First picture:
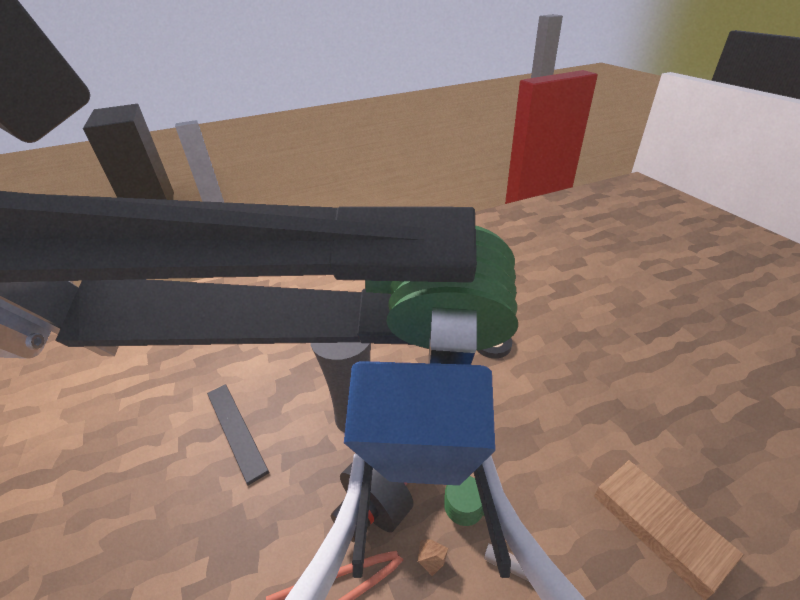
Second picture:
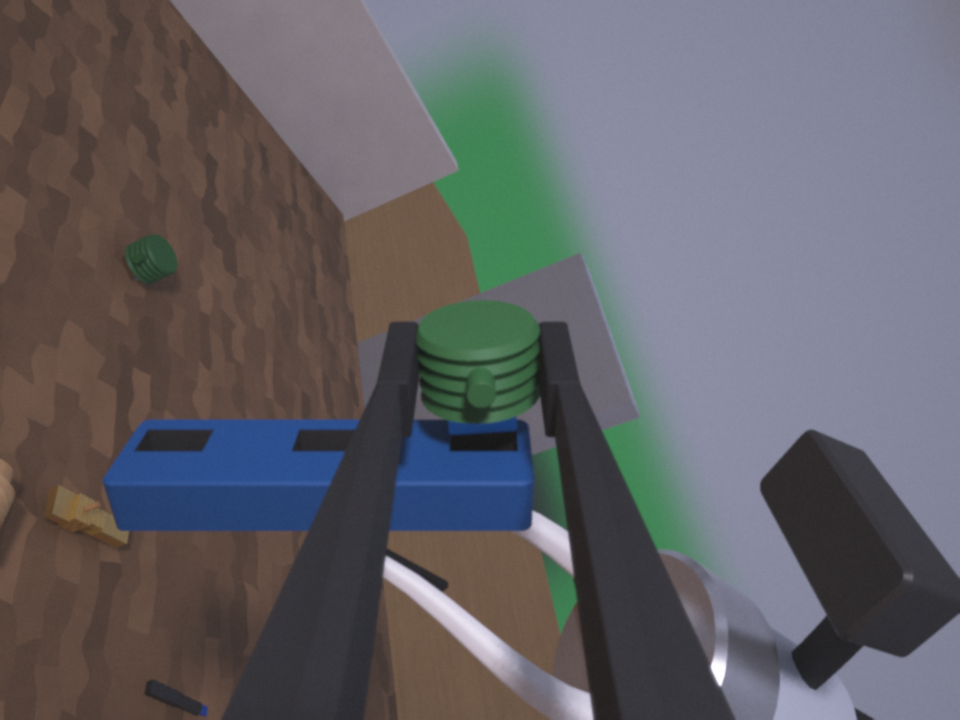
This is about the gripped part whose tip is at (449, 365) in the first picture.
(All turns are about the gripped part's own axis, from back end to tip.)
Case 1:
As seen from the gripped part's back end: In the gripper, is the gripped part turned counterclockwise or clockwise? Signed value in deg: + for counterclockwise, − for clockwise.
2
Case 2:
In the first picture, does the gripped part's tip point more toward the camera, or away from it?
Toward
